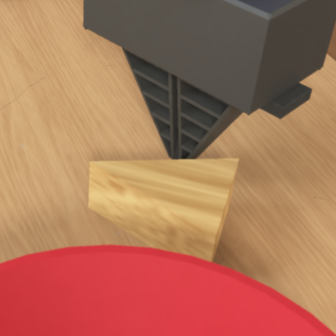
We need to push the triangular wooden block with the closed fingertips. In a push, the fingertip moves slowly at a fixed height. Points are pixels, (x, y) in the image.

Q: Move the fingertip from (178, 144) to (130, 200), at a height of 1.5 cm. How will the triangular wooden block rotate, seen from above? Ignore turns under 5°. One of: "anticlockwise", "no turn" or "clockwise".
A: anticlockwise
